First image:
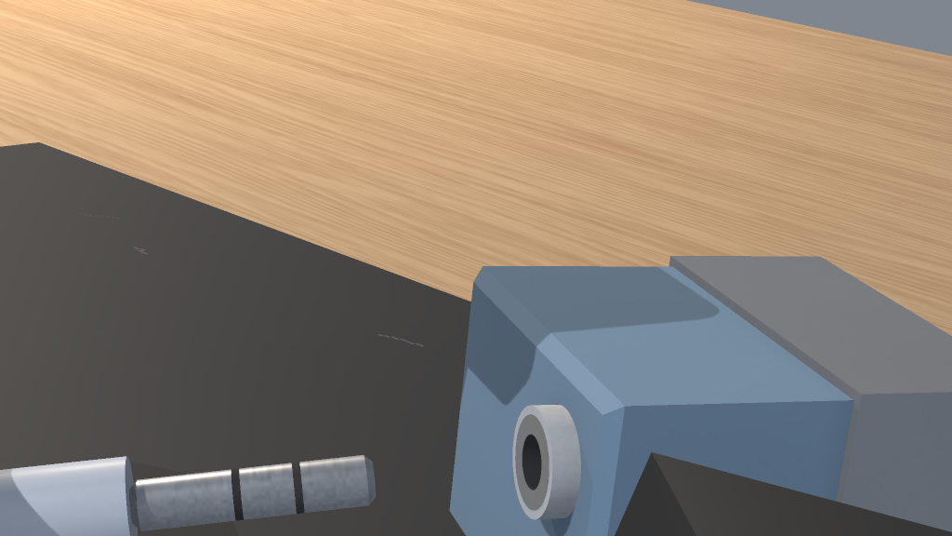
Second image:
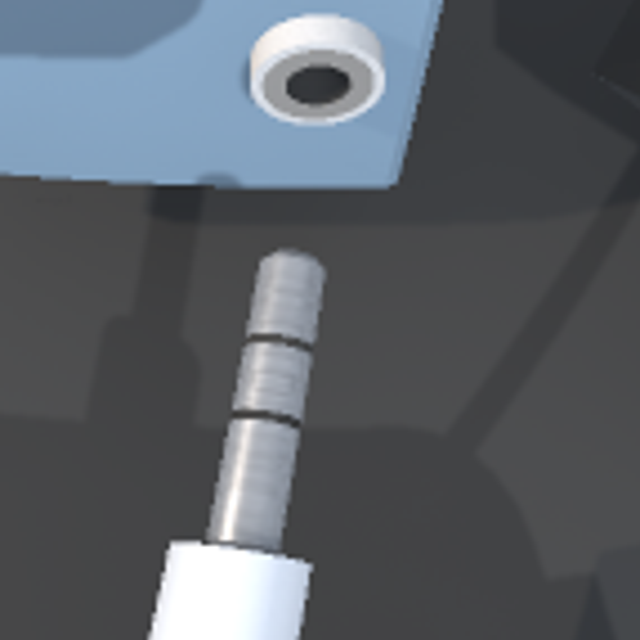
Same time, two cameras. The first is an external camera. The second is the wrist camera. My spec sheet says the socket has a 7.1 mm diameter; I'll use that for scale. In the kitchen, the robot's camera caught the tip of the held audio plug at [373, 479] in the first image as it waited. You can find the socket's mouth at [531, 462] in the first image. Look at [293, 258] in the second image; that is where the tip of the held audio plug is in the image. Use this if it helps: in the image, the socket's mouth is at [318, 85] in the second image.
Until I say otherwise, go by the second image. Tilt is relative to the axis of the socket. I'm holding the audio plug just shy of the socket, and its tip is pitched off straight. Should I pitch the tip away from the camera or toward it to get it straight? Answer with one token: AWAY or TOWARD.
AWAY
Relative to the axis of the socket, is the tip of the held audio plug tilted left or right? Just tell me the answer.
right
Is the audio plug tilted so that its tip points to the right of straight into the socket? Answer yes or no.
yes
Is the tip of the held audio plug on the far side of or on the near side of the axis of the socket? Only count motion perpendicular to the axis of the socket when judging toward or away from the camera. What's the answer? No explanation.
far side
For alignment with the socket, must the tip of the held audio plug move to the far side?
no
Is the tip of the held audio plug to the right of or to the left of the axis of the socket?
left
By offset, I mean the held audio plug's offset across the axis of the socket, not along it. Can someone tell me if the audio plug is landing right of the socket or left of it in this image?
It's landing left of it.
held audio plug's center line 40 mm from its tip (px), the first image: [48, 515]
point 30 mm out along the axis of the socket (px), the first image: [300, 470]
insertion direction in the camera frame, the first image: [0.95, 0.00, 0.32]
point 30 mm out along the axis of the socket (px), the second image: [331, 338]
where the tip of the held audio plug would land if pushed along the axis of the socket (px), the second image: [289, 101]
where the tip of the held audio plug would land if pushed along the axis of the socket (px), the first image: [521, 473]
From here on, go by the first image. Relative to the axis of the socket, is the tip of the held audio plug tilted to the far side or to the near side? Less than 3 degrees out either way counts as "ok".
near side
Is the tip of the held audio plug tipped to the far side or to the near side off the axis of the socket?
near side
